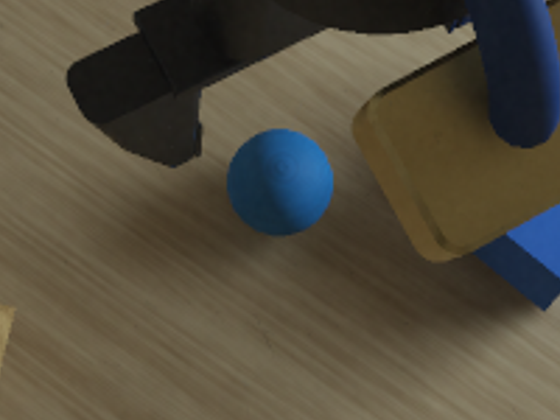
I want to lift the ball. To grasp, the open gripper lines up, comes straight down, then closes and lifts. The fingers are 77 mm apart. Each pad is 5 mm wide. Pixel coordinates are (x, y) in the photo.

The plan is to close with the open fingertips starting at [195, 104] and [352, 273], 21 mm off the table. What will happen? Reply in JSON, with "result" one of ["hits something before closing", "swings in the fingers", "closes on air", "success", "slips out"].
{"result": "success"}
